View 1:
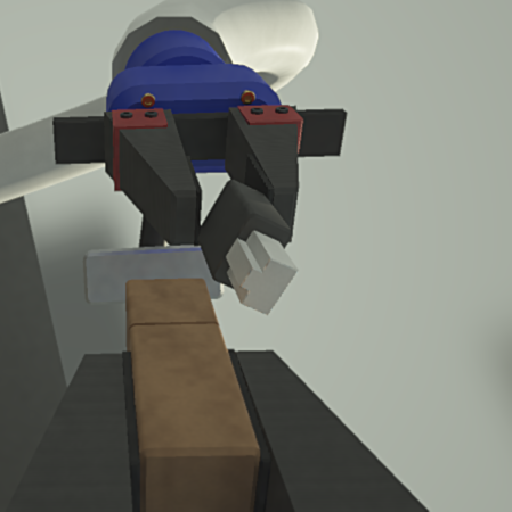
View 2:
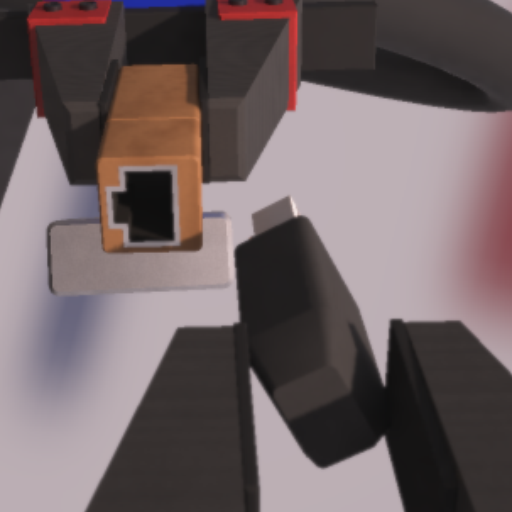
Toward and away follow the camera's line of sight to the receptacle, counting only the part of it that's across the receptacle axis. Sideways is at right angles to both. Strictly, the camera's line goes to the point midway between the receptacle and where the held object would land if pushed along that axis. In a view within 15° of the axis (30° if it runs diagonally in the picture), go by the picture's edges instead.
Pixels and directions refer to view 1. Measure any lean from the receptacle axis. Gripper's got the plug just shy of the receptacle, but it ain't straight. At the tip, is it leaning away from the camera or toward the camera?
Toward

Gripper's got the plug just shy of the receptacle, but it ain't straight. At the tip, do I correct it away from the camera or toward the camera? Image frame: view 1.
Away

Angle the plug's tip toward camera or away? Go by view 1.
away

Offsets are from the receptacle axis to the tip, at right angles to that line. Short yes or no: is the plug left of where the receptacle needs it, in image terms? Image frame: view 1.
No

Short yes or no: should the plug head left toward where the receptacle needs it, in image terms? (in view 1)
Yes
